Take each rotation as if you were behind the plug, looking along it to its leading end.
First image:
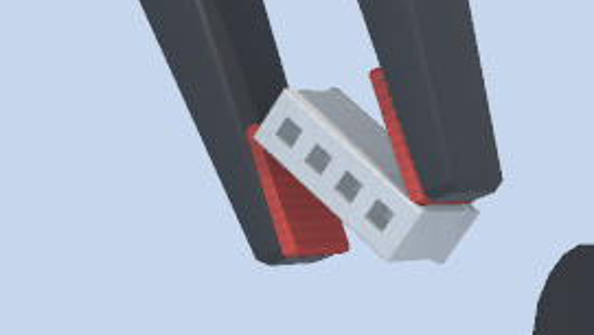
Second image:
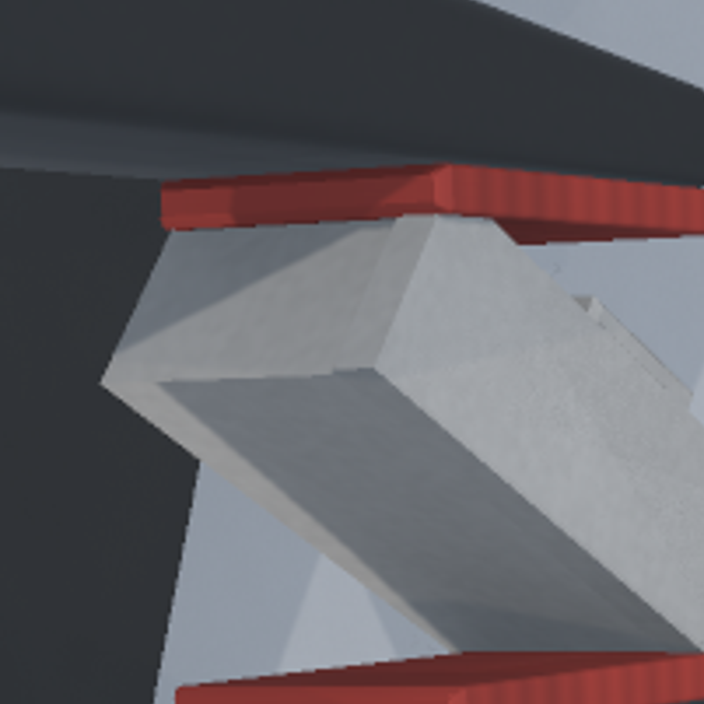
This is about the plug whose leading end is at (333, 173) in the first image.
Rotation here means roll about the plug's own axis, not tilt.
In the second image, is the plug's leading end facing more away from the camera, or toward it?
away
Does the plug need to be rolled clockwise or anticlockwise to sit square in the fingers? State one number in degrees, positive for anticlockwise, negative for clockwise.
32
